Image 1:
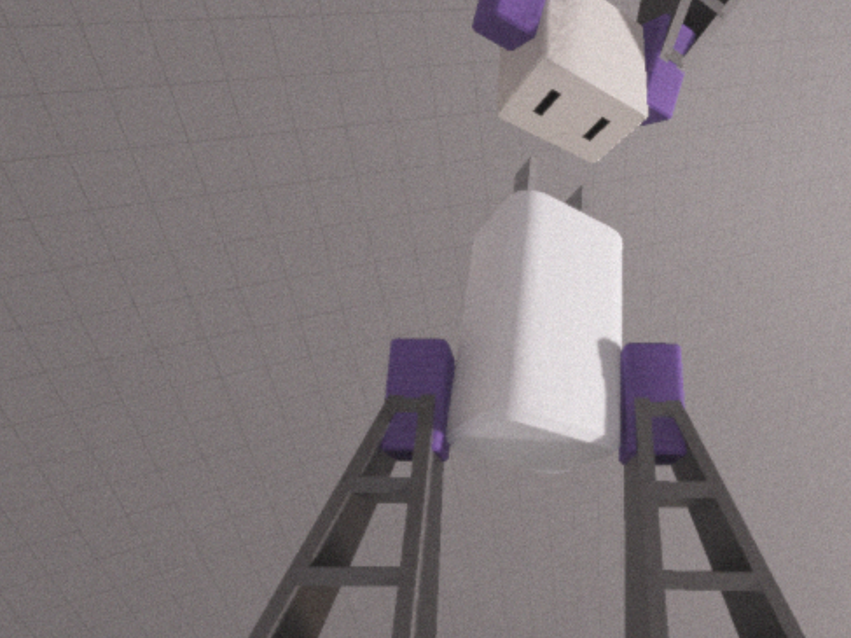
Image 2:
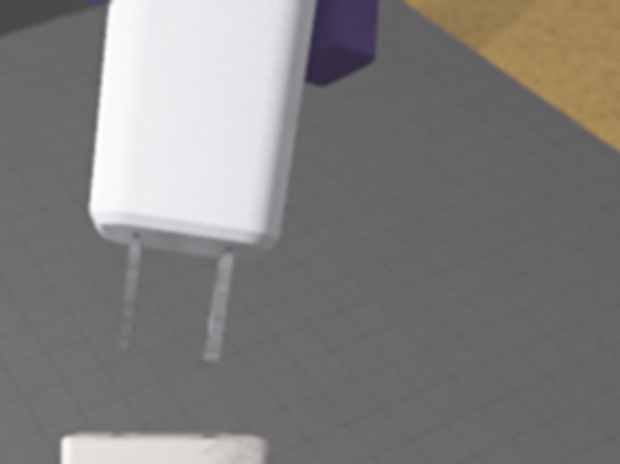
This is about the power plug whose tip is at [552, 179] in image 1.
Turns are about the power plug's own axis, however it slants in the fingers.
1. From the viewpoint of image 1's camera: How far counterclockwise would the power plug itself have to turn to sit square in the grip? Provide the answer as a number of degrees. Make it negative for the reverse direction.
32
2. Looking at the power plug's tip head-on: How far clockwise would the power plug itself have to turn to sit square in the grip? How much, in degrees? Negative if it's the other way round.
32
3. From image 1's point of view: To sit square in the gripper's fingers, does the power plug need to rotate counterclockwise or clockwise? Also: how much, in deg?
counterclockwise, 32 degrees
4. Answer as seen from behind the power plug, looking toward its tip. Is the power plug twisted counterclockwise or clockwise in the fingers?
clockwise
